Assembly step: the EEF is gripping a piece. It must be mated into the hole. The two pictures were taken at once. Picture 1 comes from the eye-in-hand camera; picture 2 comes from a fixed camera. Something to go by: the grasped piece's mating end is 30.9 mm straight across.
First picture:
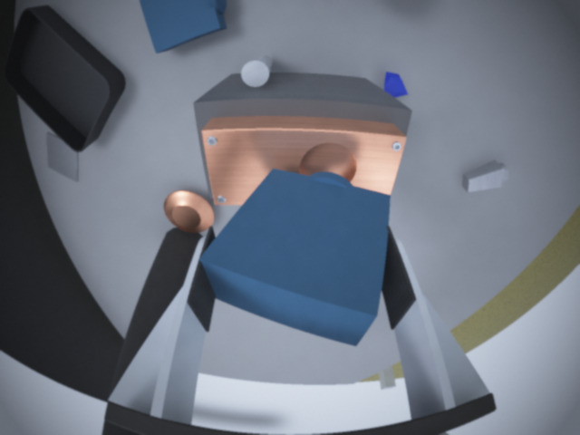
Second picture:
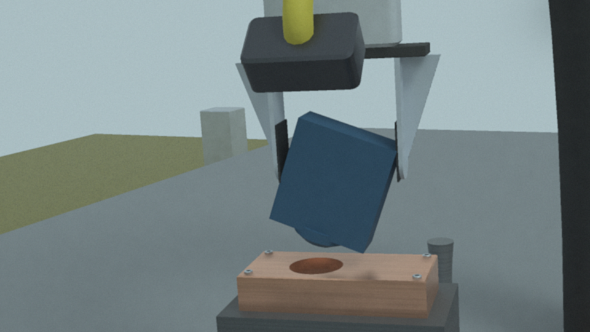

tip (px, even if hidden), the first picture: (330, 194)
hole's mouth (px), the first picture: (328, 169)
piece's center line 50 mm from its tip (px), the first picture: (299, 266)
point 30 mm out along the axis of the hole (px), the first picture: (336, 202)
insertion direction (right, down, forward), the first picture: [0.00, -0.66, 0.75]
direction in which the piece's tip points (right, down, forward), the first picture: [0.35, -0.61, 0.71]
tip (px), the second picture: (317, 240)
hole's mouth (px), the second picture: (316, 265)
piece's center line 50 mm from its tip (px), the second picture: (342, 162)
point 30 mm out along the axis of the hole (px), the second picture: (313, 215)
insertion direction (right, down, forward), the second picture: [0.06, 0.98, 0.19]
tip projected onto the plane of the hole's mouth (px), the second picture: (319, 261)
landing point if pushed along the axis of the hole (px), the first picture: (327, 180)
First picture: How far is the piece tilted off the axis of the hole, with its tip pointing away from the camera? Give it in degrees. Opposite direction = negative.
6
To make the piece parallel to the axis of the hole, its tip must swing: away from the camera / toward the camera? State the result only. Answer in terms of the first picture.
toward
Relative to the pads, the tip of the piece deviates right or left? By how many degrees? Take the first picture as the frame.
right, 20°
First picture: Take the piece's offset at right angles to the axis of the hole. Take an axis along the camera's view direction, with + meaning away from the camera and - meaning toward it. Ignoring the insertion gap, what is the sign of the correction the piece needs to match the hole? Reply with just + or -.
-
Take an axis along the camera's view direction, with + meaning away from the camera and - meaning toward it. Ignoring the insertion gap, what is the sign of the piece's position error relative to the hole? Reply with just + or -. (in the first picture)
+
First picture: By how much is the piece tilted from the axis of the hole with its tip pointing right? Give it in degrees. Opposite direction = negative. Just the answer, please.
19
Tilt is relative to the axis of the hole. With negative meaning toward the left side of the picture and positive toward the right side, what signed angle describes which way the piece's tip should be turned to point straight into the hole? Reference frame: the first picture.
-19°
